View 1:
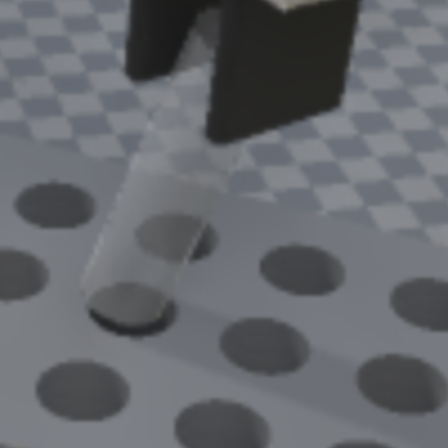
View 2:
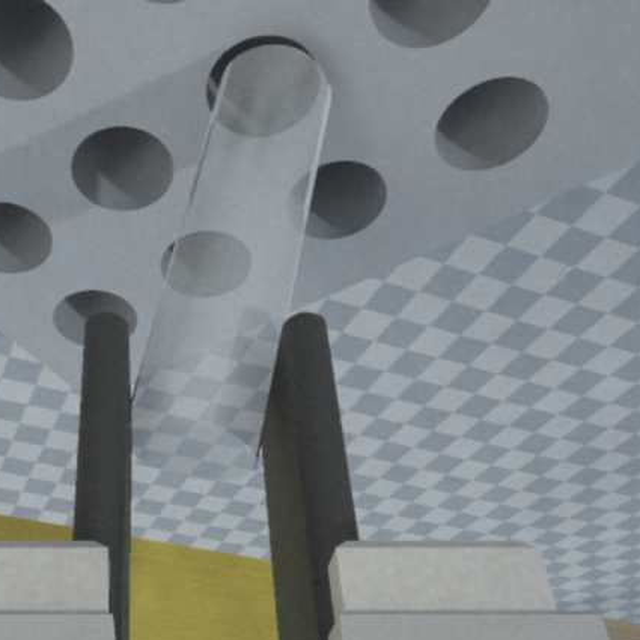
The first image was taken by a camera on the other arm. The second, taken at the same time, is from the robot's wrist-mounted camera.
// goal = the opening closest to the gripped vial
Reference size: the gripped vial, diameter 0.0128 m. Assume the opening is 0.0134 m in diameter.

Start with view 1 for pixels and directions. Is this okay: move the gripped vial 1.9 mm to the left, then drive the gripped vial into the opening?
Not yet. That move goes the wrong way. Swing the gripped vial's rear end 15 deg to the left and 5 deg further from the camera, pivoting on its tip. Shift the gripped vial 1.9 mm to the right. Then push it straight in.
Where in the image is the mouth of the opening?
(132, 309)
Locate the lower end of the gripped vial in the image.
(120, 298)
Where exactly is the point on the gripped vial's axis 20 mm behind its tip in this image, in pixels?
(167, 198)
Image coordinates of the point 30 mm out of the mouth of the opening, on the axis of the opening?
(149, 134)
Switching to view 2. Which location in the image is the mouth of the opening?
(262, 88)
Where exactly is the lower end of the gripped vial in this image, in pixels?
(276, 87)
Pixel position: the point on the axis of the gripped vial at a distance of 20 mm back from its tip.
(244, 220)
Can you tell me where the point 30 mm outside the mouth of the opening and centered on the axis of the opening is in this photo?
(285, 269)
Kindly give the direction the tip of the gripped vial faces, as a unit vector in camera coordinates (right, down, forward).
[0.23, -0.88, 0.42]
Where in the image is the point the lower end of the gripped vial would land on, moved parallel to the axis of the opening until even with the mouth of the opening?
(275, 78)
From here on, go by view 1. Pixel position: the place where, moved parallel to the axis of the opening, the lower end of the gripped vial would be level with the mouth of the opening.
(120, 307)
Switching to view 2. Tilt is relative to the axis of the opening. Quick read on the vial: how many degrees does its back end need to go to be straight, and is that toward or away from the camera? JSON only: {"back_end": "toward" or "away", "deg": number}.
{"back_end": "toward", "deg": 6}
